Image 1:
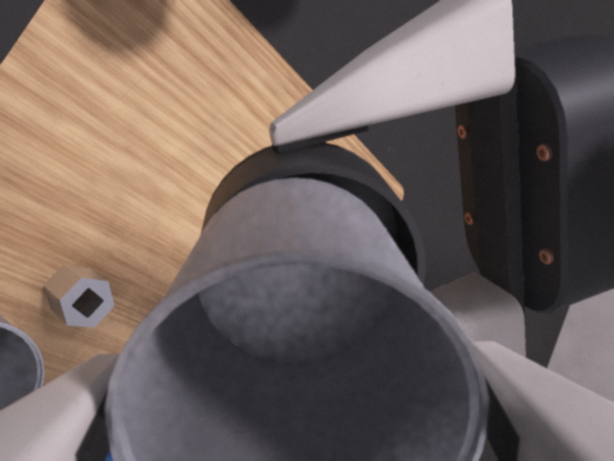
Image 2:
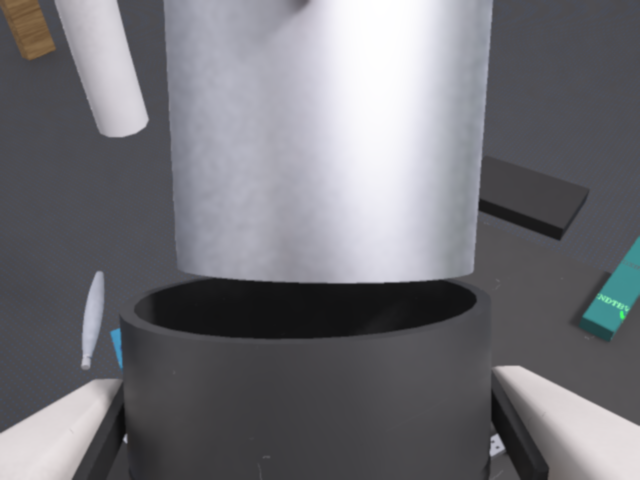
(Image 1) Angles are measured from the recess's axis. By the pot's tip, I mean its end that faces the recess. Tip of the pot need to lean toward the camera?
Yes
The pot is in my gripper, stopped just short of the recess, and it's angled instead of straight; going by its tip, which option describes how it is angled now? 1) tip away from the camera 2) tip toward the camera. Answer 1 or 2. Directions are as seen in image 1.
1
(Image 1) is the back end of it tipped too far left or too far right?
left
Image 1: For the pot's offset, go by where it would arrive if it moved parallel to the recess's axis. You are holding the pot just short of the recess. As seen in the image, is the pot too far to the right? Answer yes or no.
No
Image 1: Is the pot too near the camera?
Yes
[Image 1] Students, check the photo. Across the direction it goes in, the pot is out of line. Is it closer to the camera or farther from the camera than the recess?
Closer
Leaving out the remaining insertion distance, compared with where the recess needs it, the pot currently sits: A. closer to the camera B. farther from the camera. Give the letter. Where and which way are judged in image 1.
A
